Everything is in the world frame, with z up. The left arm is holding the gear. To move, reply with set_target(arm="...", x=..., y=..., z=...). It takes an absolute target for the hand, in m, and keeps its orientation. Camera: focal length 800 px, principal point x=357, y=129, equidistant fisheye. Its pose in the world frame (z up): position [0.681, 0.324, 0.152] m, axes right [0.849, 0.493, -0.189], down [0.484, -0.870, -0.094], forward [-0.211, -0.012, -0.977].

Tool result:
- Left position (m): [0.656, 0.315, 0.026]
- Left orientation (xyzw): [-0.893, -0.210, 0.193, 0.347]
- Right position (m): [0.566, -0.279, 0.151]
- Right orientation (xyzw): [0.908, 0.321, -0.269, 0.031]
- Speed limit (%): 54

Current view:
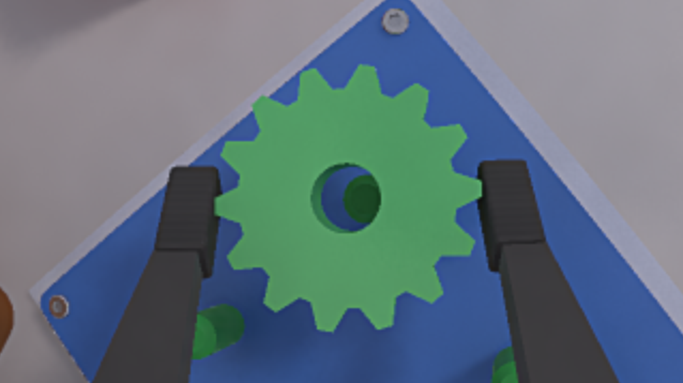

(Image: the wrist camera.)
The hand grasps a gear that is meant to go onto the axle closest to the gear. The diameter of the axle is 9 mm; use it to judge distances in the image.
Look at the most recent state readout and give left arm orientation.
[-0.893, -0.210, 0.193, 0.347]

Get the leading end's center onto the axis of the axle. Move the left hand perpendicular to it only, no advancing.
set_target(arm="left", x=0.656, y=0.315, z=0.026)

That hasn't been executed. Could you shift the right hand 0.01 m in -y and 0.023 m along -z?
set_target(arm="right", x=0.566, y=-0.289, z=0.128)
